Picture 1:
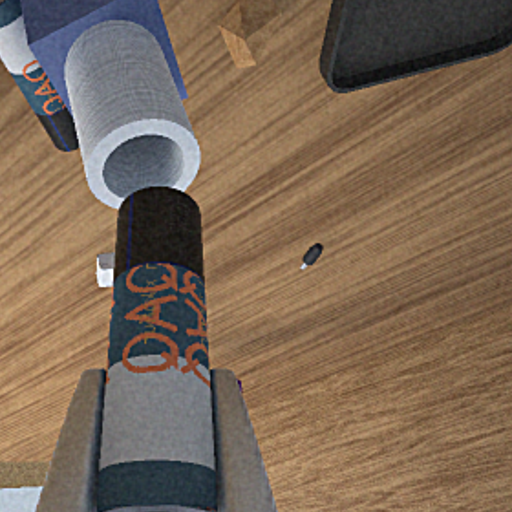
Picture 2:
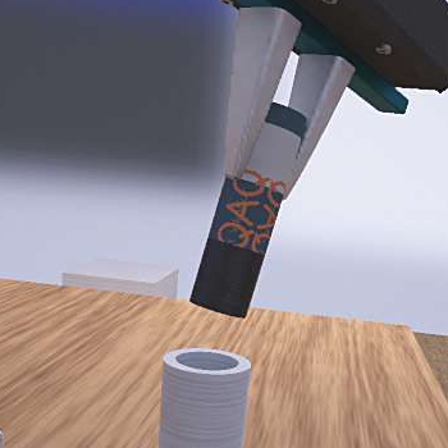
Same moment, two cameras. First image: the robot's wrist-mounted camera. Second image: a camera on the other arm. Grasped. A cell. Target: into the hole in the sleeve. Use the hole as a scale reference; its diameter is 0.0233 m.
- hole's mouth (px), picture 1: (144, 170)
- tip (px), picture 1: (159, 217)
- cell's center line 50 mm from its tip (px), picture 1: (157, 405)
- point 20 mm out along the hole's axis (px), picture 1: (161, 225)
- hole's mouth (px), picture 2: (207, 360)
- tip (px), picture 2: (217, 310)
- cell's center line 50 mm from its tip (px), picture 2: (259, 169)
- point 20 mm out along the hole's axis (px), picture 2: (211, 306)
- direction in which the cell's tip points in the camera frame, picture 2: [-0.29, 0.94, 0.18]
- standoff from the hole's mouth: 19.4 mm
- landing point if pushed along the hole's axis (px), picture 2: (213, 362)
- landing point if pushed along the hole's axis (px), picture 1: (143, 162)
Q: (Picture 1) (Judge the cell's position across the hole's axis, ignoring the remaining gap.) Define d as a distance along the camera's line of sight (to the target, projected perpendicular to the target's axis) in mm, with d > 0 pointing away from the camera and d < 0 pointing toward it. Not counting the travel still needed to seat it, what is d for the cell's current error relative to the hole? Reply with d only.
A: -2.7
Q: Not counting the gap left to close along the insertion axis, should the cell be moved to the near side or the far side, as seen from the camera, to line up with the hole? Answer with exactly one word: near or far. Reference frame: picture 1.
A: far
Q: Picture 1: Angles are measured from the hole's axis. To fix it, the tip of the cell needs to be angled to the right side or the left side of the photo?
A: It needs to be angled to the left side.
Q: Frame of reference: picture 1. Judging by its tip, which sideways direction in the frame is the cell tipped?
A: Right
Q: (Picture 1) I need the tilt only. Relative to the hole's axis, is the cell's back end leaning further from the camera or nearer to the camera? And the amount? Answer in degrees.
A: nearer, 6 deg
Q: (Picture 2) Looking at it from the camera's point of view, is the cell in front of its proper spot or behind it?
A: front
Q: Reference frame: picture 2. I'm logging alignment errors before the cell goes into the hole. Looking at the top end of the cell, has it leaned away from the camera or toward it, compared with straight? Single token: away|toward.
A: away
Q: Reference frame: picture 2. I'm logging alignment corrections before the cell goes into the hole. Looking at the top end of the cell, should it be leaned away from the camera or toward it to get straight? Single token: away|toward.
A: toward
